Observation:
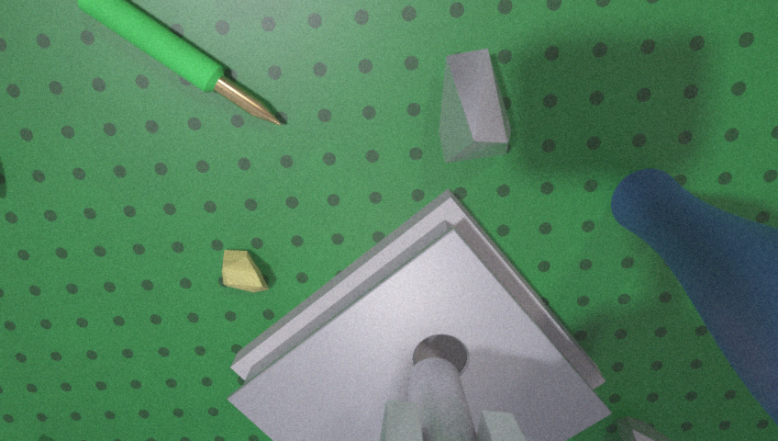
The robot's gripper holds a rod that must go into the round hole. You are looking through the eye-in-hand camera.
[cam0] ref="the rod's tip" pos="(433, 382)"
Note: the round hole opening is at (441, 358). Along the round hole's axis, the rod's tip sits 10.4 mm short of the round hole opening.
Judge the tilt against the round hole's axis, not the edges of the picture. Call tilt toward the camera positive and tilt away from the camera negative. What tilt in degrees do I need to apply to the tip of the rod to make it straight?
+8°
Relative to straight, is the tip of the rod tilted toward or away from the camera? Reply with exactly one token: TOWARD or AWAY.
AWAY
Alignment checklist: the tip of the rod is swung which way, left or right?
left
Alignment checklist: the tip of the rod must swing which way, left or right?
right
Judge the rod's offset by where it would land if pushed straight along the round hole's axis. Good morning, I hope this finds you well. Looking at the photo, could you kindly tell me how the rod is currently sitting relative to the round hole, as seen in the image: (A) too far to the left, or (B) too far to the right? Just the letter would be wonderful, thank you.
A
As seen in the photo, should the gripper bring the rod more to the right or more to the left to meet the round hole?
It should bring it more to the right.
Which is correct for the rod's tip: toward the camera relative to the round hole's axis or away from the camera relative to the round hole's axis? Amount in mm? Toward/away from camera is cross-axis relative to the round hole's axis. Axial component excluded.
away, 1.4 mm
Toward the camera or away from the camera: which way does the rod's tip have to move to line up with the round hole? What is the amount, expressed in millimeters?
toward, 1.4 mm
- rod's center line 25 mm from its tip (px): (442, 427)
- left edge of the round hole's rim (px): (415, 361)
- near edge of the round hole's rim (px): (438, 336)
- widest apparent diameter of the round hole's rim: 52 px
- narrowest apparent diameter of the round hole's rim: 44 px
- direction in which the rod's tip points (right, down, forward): [0.00, -0.22, 0.98]
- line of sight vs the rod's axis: 29°
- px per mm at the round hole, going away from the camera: 2.5
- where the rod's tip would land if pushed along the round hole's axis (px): (432, 363)
